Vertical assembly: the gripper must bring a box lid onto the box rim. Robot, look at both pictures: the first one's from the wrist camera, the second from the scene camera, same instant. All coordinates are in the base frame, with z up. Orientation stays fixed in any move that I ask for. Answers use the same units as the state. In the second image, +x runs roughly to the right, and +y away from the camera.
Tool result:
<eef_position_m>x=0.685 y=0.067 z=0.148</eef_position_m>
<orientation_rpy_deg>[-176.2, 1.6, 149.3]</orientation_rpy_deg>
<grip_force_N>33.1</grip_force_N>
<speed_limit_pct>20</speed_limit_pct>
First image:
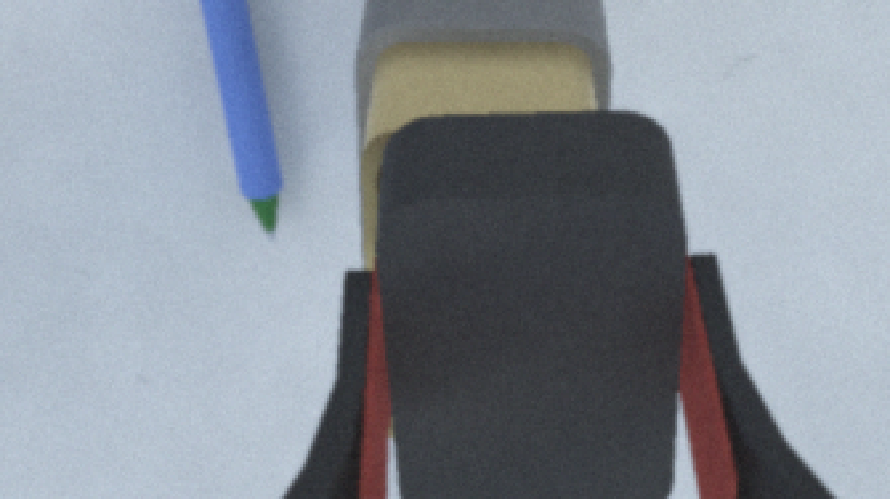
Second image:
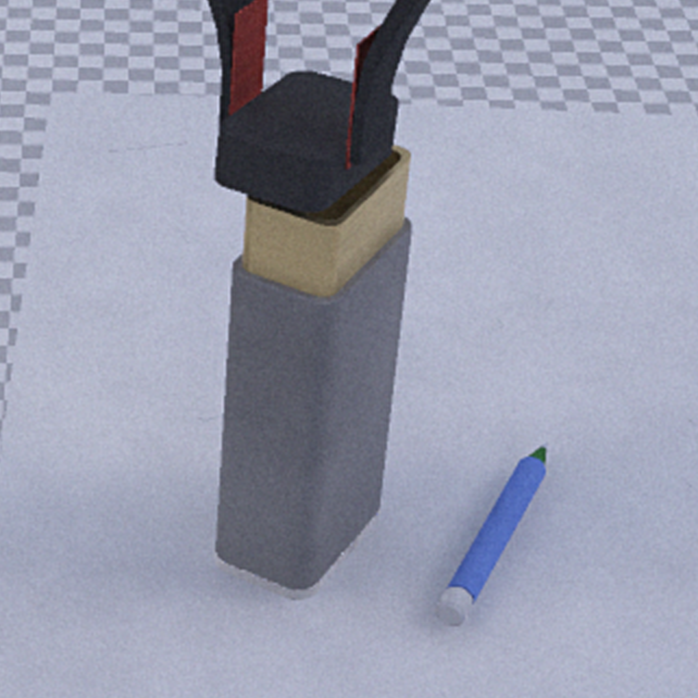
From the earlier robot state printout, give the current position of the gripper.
x=0.685 y=0.067 z=0.148
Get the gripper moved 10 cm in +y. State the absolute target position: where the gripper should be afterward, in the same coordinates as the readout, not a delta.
x=0.685 y=0.167 z=0.148
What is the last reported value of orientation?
[-176.2, 1.6, 149.3]
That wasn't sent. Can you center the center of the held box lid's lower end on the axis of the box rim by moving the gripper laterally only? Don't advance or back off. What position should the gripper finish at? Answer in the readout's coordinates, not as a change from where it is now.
x=0.692 y=0.067 z=0.148
